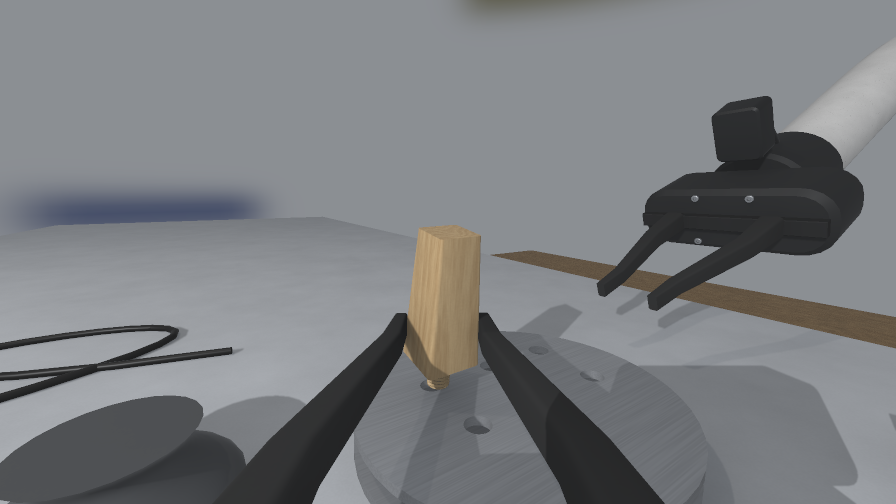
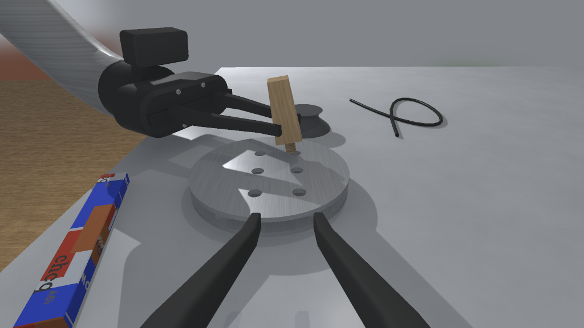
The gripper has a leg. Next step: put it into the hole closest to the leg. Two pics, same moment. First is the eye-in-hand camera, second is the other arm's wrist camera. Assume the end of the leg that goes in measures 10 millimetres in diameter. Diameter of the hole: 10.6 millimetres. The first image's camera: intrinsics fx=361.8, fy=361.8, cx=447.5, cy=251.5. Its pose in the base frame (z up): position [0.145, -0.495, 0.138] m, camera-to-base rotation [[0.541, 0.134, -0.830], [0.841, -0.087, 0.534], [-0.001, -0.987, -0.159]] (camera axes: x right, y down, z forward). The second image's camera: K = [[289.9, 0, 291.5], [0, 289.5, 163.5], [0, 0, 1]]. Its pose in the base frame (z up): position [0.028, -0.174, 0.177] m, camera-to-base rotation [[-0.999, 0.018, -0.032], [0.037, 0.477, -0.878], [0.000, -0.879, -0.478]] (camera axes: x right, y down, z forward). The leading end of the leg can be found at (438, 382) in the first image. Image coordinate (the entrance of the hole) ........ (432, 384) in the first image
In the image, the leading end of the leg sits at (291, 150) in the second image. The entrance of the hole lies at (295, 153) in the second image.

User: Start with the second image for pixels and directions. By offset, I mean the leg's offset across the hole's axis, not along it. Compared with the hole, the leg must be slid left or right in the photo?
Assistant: Right

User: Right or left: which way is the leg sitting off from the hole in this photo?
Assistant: left

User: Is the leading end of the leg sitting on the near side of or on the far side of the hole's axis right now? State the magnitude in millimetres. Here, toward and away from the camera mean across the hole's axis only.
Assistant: near side, 0.9 mm

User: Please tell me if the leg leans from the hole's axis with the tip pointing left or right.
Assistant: right

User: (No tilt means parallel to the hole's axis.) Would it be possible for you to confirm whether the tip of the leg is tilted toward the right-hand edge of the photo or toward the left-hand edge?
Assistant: It is tilted toward the right-hand edge.
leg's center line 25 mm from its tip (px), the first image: (441, 331)
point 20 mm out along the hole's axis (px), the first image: (431, 342)
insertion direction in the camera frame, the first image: [0.00, 0.99, 0.16]
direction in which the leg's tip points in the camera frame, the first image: [-0.07, 0.95, 0.30]
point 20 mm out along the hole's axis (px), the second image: (295, 133)
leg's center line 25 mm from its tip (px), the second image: (286, 126)
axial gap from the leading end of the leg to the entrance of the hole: 2.6 mm
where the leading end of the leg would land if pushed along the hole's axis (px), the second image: (291, 153)
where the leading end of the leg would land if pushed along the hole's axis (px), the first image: (438, 388)
